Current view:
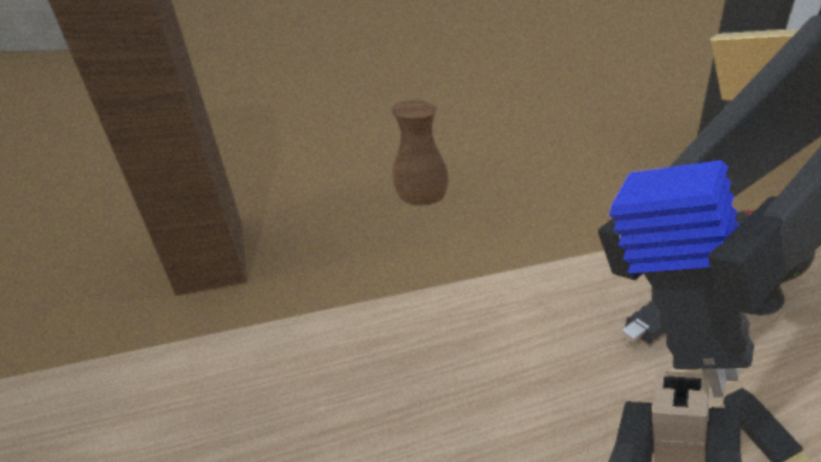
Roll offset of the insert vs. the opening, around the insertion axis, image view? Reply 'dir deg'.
cw 6
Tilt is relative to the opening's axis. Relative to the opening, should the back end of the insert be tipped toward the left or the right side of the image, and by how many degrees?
Toward the right side, 13 degrees
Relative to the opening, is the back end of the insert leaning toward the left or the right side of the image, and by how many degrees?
Toward the left side, 13 degrees
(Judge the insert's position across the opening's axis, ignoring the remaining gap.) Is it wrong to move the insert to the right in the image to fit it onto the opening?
Yes
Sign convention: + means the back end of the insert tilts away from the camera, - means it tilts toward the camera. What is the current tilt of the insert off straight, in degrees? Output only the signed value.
+3
